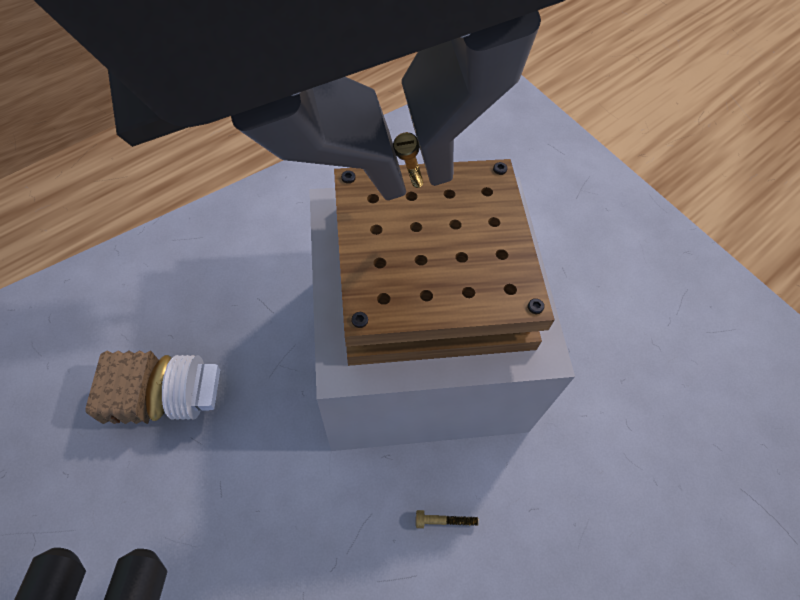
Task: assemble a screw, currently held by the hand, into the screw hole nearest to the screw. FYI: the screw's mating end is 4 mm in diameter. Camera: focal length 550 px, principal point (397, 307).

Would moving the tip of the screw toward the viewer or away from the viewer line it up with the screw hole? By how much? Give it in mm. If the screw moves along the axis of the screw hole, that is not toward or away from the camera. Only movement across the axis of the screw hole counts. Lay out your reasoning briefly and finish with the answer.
Tip at (417, 183), screw hole at (416, 227)
Gap along the axis ≈ 21.2 mm
Pushed straight in, it lands at (414, 221)
Its miss has a component of 5.4 px away from the viewer
Scale that way ≈ 2.12 px/mm
Offset = 5.4 / 2.12 = 2.5 mm
Answer: Toward, 2.5 mm
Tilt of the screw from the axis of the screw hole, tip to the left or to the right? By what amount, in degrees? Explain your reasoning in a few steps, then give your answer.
Tip at (417, 183)
20 mm back along its center line: (409, 155)
If it were straight, that would be at (421, 139)
The difference has a component of 11.2 px to the left
At about 3.22 px/mm, that's 11.2 / 3.22 = 3.5 mm
Its top leans asin(3.5 / 20) = 10° that way, so its tip points to the right
Answer: Right, 10°
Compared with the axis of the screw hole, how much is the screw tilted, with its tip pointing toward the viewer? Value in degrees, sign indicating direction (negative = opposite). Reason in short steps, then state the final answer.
Tip at (417, 183)
20 mm back along its center line: (409, 155)
If it were straight, that would be at (421, 139)
The difference has a component of 14.2 px toward the viewer
At about 2.35 px/mm, that's 14.2 / 2.35 = 6.0 mm
Its top leans asin(6.0 / 20) = 17° that way, so its tip points away from the viewer
Answer: -17
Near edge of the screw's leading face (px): (417, 188)
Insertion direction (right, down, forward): [-0.03, 0.49, 0.87]
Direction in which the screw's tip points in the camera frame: [0.17, 0.21, 0.96]
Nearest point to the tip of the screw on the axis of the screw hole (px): (419, 188)
